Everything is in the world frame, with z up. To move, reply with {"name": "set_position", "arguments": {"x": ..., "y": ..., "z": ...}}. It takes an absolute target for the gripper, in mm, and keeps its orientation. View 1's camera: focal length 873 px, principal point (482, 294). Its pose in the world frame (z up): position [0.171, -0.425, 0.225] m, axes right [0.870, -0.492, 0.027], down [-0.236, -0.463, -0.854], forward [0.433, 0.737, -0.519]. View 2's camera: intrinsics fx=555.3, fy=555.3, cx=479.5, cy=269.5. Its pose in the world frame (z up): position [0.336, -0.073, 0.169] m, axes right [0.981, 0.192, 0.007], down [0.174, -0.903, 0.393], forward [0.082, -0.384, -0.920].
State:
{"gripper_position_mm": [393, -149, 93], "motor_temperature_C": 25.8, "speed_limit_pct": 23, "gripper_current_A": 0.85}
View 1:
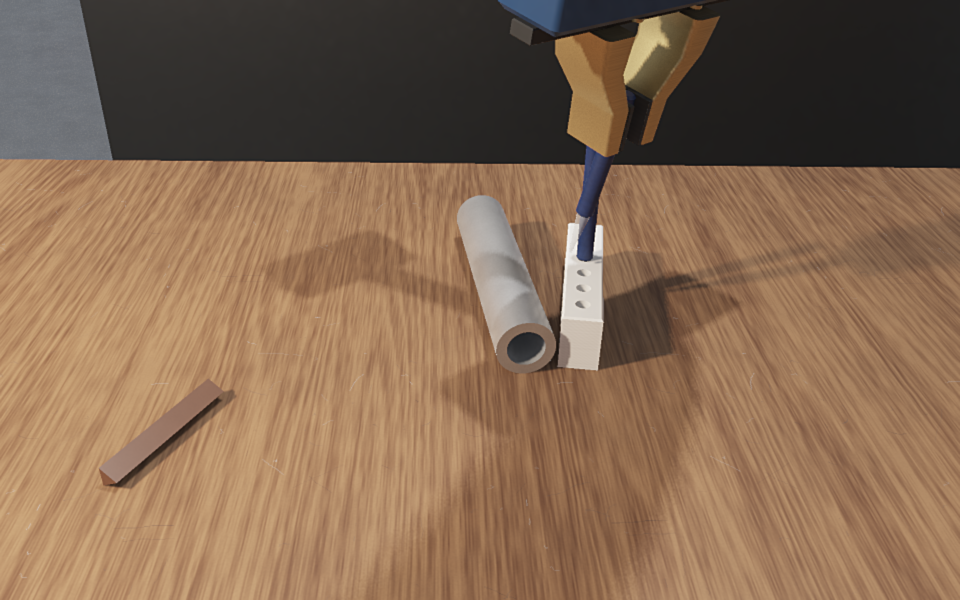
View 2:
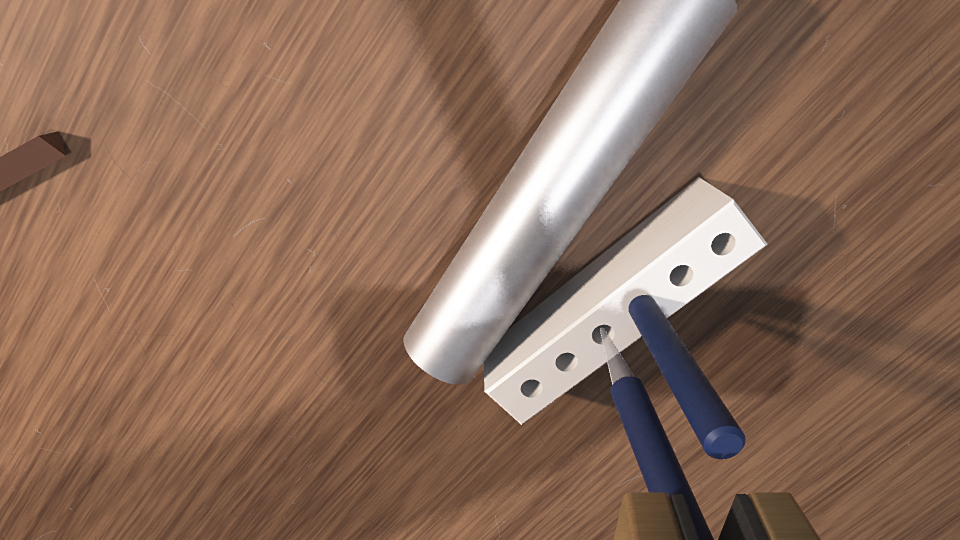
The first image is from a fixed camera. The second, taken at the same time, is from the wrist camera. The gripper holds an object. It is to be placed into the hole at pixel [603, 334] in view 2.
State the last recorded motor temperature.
25.8 C
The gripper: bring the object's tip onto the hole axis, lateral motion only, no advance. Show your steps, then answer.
Now at [393, -149, 93]
Move by [4, -6, 0]
x: 393 + 4 = 397
y: -149 - 6 = -155
z: 93 + 0 = 93
=> {"name": "set_position", "arguments": {"x": 397, "y": -155, "z": 93}}
